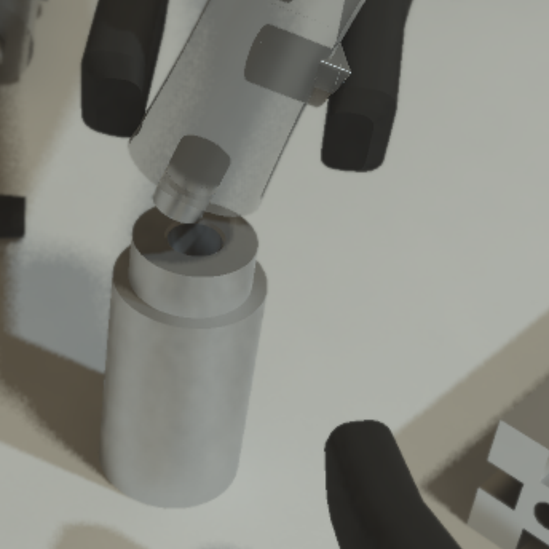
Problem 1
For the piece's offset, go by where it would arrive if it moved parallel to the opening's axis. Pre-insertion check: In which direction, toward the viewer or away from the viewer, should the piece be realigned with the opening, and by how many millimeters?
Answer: Away from the viewer, 1.2 mm
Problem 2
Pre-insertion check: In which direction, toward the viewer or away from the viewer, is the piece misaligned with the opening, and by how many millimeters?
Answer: Toward the viewer, 1.2 mm
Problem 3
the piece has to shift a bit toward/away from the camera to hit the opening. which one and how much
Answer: away, 1.2 mm
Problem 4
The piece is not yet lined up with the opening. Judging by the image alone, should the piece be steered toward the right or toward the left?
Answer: Toward the right
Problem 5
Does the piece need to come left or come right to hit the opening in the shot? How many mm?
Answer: Right, 2.7 mm
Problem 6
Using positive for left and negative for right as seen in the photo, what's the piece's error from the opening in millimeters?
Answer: +2.7 mm
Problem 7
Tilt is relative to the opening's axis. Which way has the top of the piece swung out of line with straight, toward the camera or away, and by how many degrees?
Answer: Away from the camera, 7°
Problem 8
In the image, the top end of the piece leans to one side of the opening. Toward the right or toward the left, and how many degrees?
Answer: Toward the right, 19°
